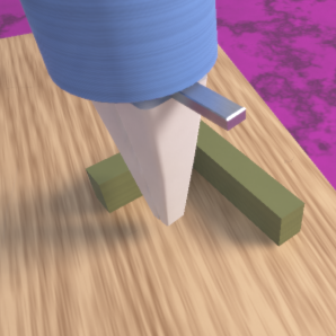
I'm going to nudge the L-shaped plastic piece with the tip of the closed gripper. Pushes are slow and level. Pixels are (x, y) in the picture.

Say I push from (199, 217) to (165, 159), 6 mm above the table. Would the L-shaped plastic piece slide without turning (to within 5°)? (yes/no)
no
